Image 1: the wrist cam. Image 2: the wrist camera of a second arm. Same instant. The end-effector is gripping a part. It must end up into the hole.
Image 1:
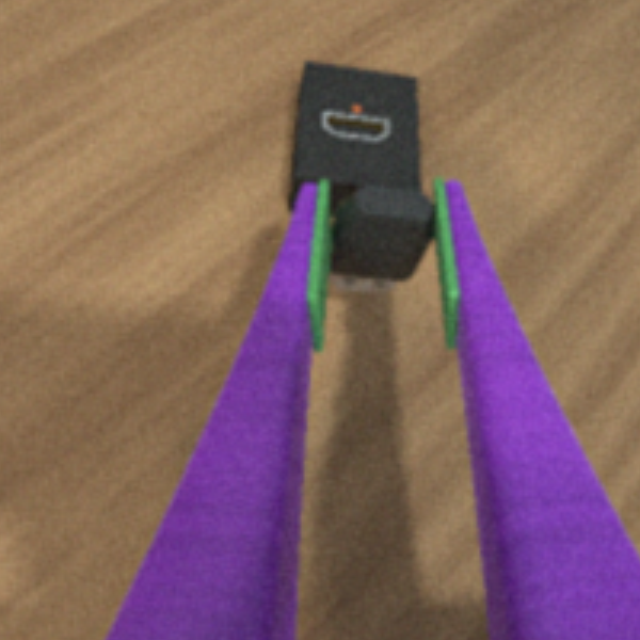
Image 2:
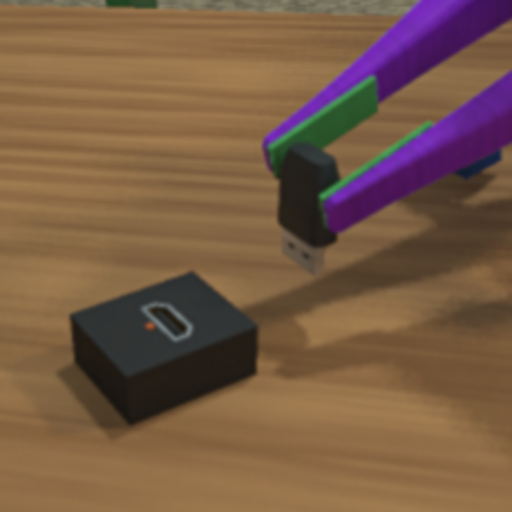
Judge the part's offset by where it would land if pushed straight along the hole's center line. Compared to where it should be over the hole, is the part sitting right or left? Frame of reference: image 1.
right

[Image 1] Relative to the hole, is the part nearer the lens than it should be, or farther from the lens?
Nearer

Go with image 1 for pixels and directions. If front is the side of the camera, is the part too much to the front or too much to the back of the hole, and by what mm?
Too much to the front, 40 mm.
